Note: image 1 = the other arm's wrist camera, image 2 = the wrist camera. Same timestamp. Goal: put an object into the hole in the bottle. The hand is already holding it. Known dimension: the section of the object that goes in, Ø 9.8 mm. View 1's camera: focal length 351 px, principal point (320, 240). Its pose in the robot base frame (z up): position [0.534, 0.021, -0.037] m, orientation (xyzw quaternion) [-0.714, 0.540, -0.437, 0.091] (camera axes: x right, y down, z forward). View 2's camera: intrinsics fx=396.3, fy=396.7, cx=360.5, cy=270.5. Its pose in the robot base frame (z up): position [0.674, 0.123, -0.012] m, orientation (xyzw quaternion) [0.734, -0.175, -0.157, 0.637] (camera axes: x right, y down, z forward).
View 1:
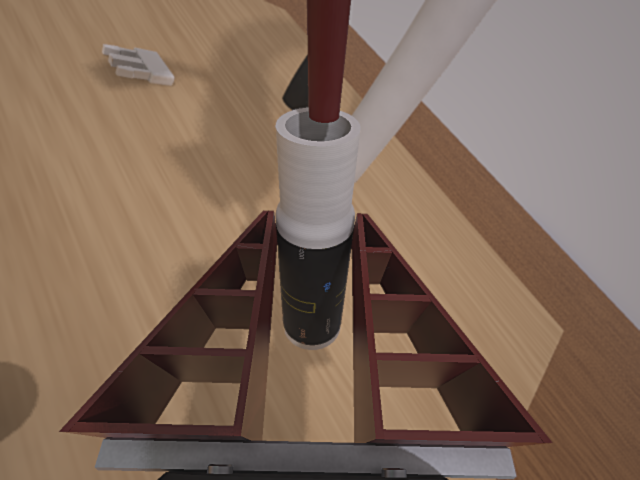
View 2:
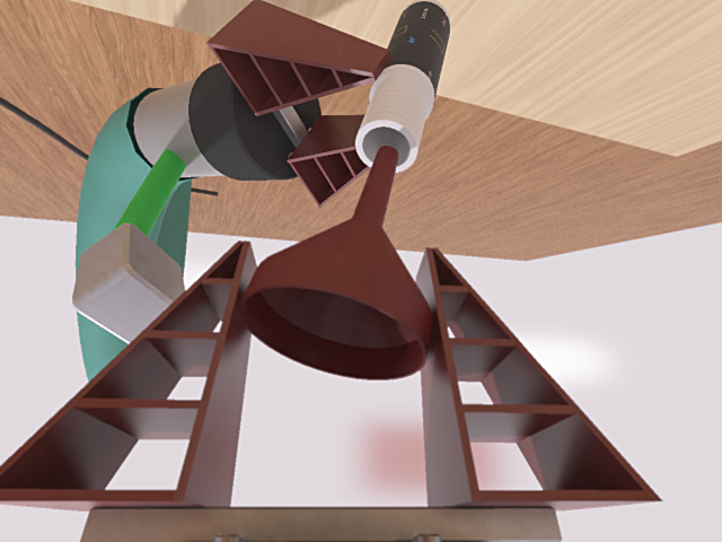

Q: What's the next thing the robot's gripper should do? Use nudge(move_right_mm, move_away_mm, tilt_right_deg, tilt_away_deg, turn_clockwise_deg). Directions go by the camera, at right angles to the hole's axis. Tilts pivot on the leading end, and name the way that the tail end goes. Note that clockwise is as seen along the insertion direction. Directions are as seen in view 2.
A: nudge(-1.4, -0.8, 0, 0, 0)
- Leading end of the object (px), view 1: (324, 116)
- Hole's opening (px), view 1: (318, 125)
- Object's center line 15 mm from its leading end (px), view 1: (326, 52)
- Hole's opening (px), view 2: (386, 148)
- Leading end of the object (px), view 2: (387, 155)
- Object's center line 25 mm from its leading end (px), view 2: (372, 205)
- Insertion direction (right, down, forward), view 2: [0.23, -0.80, 0.56]
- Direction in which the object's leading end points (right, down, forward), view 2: [0.23, -0.80, 0.56]
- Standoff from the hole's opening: 2.2 mm
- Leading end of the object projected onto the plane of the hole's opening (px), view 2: (389, 151)
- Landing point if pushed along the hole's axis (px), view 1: (323, 124)
